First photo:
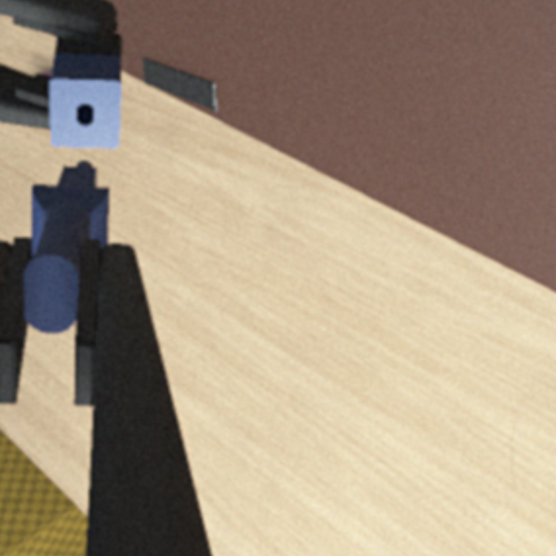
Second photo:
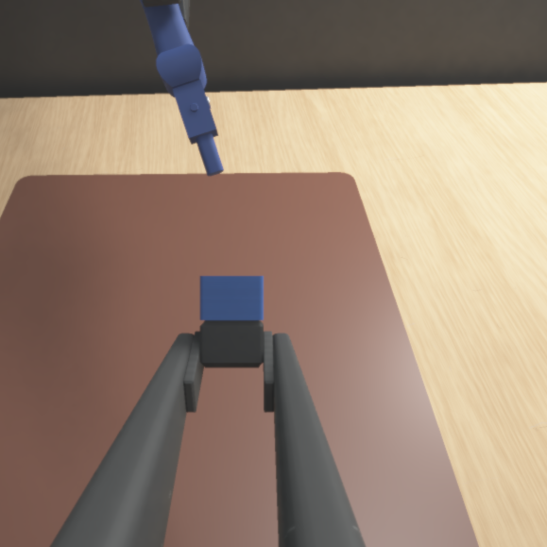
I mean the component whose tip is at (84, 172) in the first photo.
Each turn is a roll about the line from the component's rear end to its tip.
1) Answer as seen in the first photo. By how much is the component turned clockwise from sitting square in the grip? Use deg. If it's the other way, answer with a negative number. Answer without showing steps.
+0.3
